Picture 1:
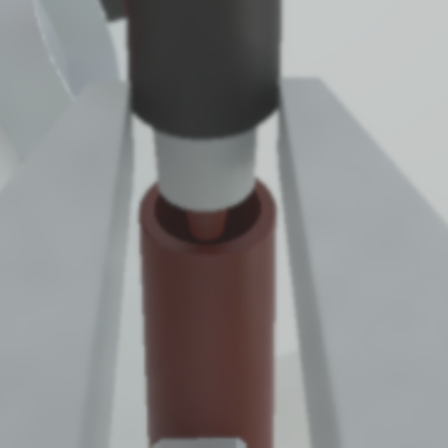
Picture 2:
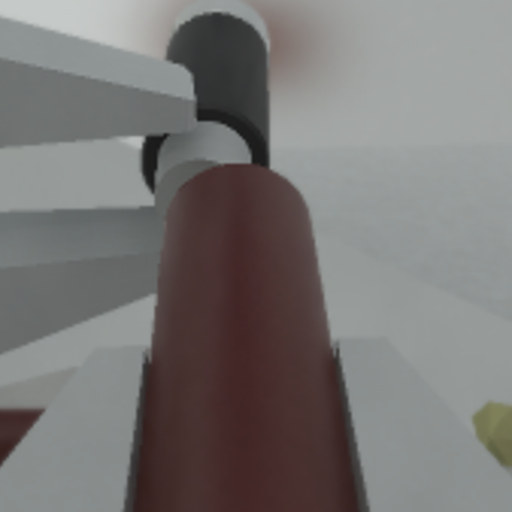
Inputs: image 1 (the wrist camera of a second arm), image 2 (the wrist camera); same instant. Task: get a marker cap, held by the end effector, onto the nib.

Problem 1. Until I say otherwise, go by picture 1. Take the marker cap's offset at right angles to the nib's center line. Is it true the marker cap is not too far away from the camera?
No
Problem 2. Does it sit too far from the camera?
Yes.
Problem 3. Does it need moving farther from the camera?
No.
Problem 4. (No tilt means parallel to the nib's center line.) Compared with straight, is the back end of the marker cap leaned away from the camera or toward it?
Away from the camera
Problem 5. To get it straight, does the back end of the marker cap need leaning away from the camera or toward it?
Toward the camera
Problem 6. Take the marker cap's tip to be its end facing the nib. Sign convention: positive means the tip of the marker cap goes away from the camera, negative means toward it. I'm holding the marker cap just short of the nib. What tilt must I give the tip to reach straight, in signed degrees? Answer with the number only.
2.1
